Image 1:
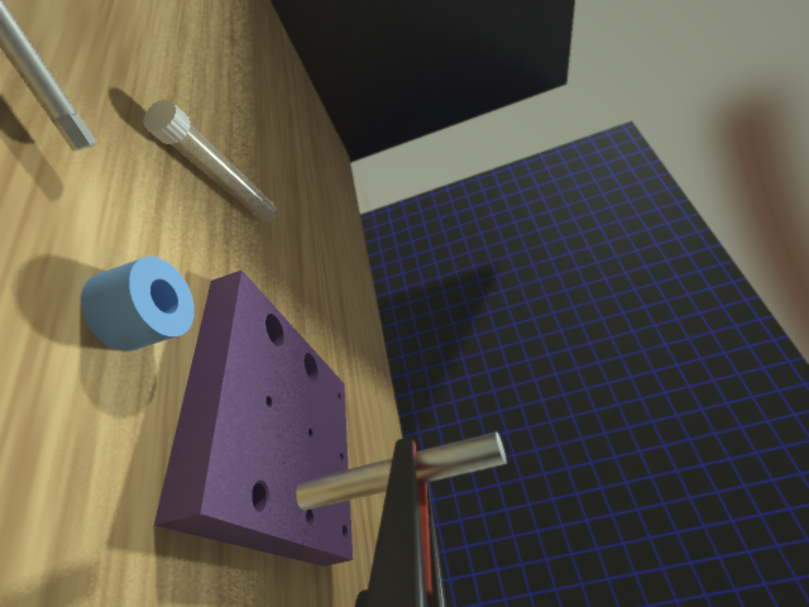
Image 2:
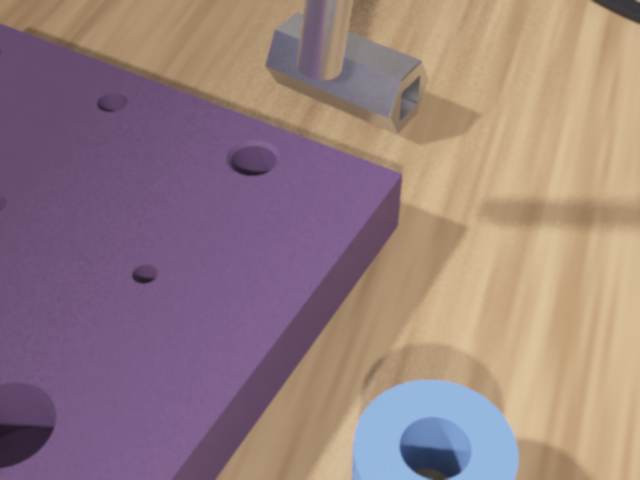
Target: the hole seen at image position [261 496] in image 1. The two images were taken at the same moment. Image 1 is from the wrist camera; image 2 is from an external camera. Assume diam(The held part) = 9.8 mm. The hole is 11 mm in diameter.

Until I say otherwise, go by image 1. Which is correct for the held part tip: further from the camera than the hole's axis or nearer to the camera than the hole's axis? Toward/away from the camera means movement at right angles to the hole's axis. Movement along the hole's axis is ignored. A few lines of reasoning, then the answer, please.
Image 1: tip at (304, 495), hole at (261, 496)
Image 2: tip at (319, 66), hole at (253, 157)
Let g be the gap along the axis, d the offset away from image 1's camera, and s the offset downward in image 1
s ≈ 3.2 mm
In image 1 it looks 14.3 mm out along the axis: 0.85 g + 0.52 d - 0.01 s = 14.3
In image 2 it looks 15.8 mm across the axis (right is positive): -0.96 d + 0.28 s = 15.8
Solving: g = 26.4 mm, d = -15.5 mm
Final answer: Nearer
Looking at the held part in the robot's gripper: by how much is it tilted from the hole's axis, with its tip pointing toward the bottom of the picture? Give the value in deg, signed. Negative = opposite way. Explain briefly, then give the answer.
Tip at (304, 495)
50 mm back along its center line: (434, 463)
If it were straight, that would be at (437, 462)
The difference has a component of 0.6 px toward the bottom of the picture
At about 3.21 px/mm, that's 0.6 / 3.21 = 0.2 mm
Its tail end leans asin(0.2 / 50) = 0° that way
Final answer: 0
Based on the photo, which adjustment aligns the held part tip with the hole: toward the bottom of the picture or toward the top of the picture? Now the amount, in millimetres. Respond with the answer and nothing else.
Up, 3.2 mm
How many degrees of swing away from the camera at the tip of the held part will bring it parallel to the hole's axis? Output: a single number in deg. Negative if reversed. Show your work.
If it were straight, the held part would be seen about 63° from end-on
It's seen about 57° from end-on
Its tail end leans 63 - 57 = 6° nearer to the camera, so its tip points further from the camera
Final answer: -6
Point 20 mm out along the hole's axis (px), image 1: (306, 485)
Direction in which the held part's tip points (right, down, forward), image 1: [-0.91, 0.32, 0.25]
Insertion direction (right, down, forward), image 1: [-0.95, 0.29, 0.14]
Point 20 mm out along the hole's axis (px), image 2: (248, 90)
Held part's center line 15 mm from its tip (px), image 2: (327, 7)
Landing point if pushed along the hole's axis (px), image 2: (319, 156)
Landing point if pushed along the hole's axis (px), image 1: (238, 511)
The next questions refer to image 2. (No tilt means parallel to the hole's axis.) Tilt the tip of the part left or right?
Right
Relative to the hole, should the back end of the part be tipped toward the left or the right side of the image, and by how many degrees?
Toward the left side, 7 degrees
